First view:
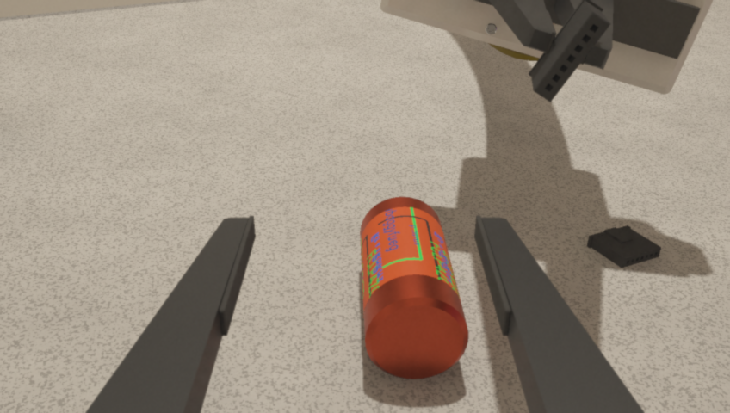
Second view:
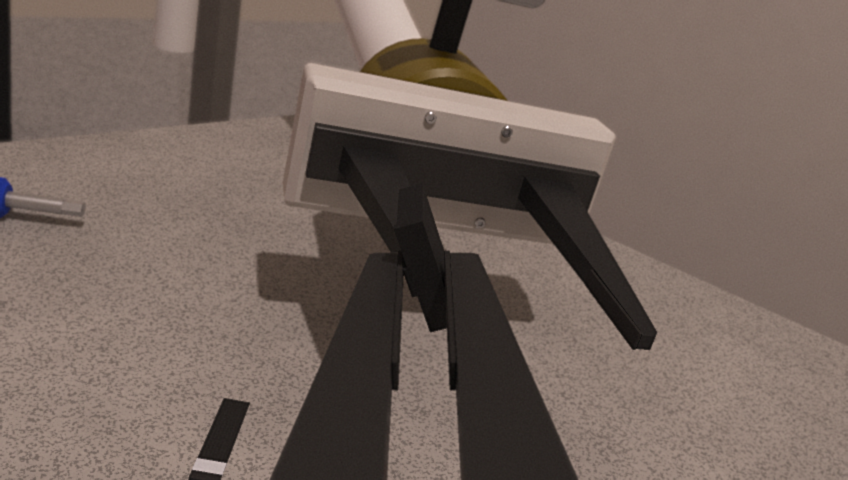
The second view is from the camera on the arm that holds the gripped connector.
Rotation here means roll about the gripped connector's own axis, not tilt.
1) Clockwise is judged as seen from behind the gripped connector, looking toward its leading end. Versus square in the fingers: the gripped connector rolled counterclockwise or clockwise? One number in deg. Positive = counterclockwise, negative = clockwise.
17
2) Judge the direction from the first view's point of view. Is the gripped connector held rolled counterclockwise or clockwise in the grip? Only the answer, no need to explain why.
Clockwise
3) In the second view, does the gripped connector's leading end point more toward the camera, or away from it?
Away
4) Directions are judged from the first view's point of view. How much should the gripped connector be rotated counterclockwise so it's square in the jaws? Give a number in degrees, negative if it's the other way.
17
